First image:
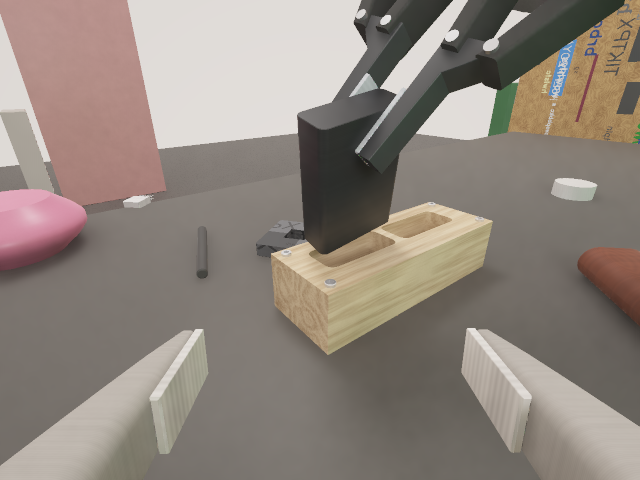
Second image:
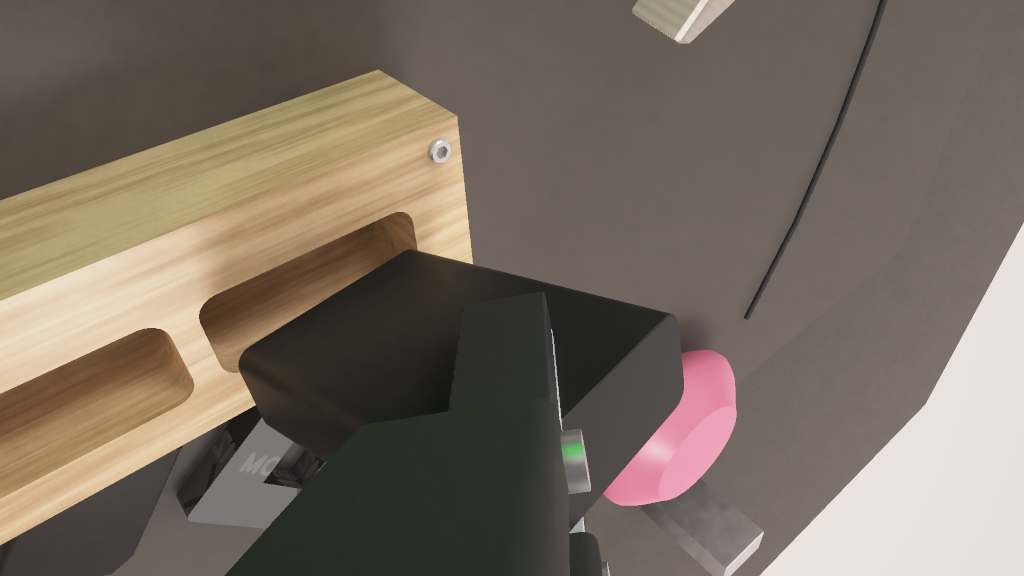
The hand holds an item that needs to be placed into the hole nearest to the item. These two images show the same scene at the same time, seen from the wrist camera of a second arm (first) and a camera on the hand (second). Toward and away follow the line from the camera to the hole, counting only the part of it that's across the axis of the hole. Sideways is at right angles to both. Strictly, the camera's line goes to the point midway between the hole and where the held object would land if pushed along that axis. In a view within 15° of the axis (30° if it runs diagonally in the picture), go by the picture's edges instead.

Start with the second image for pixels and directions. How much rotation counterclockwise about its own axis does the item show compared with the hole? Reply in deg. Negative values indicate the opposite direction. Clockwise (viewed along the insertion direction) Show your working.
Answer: Across its leading end, its midline runs from (251, 396) to (426, 279)
Matched to the hole, that would run from (252, 399) to (425, 277)
So it's rolled about 2° clockwise
Answer: -2
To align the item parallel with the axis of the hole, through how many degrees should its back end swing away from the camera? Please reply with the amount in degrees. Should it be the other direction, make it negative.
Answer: 10
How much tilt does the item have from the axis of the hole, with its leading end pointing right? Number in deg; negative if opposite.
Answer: -15
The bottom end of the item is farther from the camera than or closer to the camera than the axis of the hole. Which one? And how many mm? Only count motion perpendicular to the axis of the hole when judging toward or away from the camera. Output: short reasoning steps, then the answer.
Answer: The second image: leading end at (347, 332), hole at (321, 290)
The first image: leading end at (347, 228), hole at (353, 247)
Let g be the gap along the axis, d the offset away from the second image's camera, and s the offset to the right in the second image
s ≈ -1.9 mm
In the second image it looks 9.6 mm out along the axis: 0.67 g + 0.75 d + 0.01 s = 9.6
In the first image it looks -3.5 mm across the axis (right is positive): -0.89 d - 0.46 s = -3.5
Solving: g = 8.9 mm, d = 4.9 mm
Answer: 4.9 mm farther
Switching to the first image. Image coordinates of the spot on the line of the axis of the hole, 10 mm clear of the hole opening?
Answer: (354, 229)
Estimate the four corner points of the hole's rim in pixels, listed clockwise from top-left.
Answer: (305, 253), (371, 230), (399, 242), (331, 269)
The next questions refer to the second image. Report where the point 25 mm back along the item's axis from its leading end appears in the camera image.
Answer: (430, 366)
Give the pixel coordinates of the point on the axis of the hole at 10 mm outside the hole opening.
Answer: (345, 316)
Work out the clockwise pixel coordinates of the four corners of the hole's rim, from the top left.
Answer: (191, 305), (410, 205), (422, 278), (227, 380)
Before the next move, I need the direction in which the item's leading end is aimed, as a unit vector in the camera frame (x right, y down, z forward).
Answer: [-0.74, -0.20, 0.65]
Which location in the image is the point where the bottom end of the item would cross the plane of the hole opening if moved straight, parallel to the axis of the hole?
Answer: (326, 309)
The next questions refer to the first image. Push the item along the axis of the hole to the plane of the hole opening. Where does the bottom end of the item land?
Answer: (346, 243)
